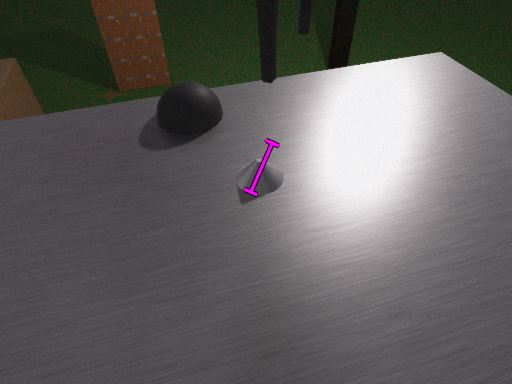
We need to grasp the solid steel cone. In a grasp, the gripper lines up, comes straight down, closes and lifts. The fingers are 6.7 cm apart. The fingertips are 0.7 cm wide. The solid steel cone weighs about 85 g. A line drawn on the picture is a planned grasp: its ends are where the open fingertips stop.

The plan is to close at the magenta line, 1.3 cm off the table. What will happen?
It slips out of the fingers as they lift.
